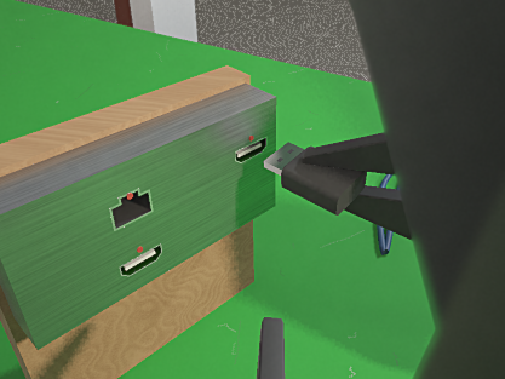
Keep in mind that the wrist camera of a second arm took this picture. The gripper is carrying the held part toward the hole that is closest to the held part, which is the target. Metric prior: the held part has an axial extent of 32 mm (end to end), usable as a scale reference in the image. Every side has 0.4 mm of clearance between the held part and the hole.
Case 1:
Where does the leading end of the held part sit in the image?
(275, 155)
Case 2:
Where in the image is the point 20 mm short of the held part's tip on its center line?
(322, 178)
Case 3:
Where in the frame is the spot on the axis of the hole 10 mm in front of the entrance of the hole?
(270, 161)
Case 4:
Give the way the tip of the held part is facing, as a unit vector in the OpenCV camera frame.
[-0.79, -0.40, 0.46]
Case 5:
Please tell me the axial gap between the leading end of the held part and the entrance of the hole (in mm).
8.2
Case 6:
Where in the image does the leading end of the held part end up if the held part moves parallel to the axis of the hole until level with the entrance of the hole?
(260, 147)
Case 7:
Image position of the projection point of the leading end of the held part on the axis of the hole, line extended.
(267, 159)
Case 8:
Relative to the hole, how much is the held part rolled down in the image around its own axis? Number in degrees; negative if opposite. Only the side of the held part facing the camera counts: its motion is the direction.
+5
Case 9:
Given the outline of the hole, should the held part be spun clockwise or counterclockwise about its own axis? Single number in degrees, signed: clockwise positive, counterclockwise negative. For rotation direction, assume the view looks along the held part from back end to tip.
+5
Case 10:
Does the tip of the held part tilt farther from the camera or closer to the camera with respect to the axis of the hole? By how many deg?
7° closer
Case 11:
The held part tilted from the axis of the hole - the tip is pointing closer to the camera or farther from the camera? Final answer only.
closer
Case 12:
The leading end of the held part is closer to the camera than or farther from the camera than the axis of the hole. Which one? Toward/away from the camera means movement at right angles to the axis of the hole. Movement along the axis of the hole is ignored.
farther
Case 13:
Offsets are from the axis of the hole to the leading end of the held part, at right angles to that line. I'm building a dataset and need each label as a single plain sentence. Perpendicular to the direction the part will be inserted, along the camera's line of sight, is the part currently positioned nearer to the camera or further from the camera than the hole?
It is positioned further from the camera.
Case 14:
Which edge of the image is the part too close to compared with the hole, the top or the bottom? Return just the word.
top
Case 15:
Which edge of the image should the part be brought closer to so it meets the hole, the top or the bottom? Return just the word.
bottom
